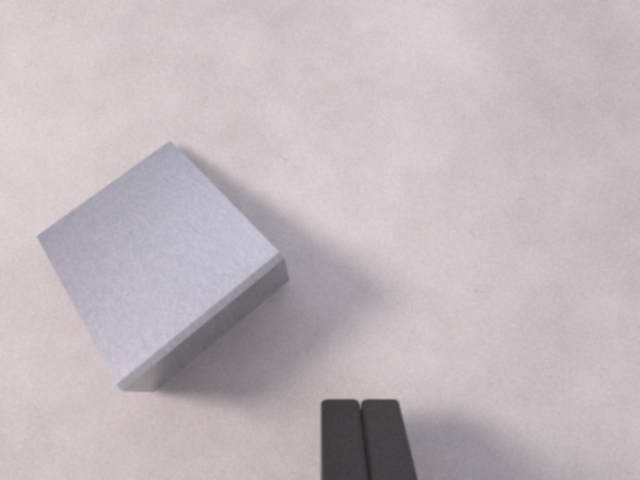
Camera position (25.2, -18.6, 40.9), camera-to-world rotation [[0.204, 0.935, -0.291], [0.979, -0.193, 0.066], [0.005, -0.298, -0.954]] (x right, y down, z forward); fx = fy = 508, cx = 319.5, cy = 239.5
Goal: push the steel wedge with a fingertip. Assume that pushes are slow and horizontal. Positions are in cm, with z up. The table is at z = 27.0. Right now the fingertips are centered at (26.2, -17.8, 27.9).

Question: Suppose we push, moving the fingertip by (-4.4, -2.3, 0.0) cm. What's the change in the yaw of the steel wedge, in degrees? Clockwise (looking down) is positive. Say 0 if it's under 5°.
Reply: -18

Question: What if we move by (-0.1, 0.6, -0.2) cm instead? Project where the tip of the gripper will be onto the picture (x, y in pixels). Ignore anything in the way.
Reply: (381, 423)
